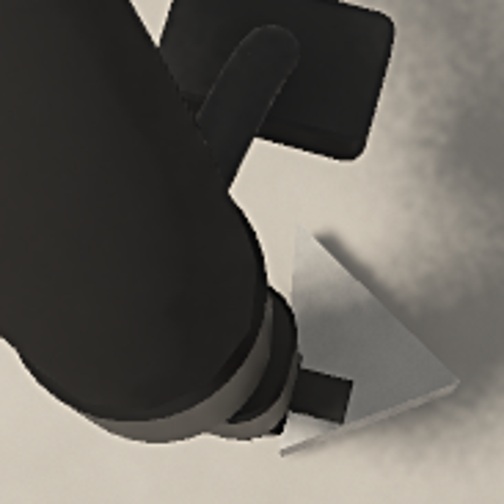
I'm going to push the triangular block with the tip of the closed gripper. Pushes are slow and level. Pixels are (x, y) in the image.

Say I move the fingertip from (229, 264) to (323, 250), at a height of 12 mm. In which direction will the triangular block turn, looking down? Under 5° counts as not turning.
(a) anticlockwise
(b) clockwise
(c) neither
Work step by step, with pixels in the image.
In the image, it goes mostly right.
The center of mass is at (344, 356).
The push's line passes above the center of mass.
Pushing right, above the center of mass, turns it clockwise.
Answer: b
